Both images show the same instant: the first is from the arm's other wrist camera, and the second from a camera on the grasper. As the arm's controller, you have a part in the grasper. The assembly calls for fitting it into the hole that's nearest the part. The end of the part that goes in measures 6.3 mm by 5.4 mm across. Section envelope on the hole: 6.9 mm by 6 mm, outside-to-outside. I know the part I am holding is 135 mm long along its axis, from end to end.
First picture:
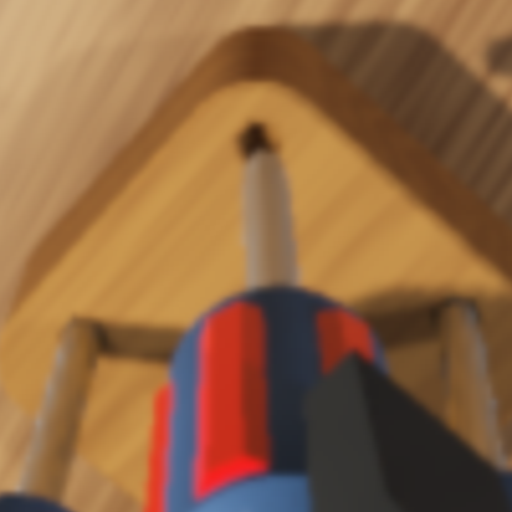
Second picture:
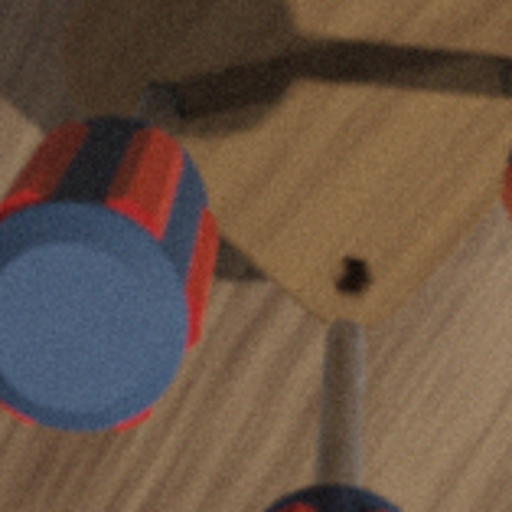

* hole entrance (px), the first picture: [259, 144]
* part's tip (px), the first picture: [265, 171]
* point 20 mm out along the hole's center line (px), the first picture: [256, 186]
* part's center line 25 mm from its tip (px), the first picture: [268, 222]
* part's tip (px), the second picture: [345, 335]
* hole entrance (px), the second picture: [350, 277]
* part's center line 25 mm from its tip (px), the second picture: [342, 391]
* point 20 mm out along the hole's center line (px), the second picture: [353, 309]
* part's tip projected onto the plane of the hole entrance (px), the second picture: [342, 296]
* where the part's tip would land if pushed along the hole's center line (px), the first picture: [269, 123]
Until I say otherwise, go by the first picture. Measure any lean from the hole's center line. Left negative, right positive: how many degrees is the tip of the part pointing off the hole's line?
-2°
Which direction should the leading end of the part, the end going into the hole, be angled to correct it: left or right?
right
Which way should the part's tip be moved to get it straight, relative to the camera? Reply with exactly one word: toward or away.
toward
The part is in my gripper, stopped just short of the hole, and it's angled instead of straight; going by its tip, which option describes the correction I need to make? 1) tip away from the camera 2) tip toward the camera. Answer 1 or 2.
2
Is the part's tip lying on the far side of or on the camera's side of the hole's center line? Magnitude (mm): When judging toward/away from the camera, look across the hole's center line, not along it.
3.2 mm to the camera's side
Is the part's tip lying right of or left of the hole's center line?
right
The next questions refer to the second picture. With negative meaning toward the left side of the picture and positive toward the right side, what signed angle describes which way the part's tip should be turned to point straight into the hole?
-2°
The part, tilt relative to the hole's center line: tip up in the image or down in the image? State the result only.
up
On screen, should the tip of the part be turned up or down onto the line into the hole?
down
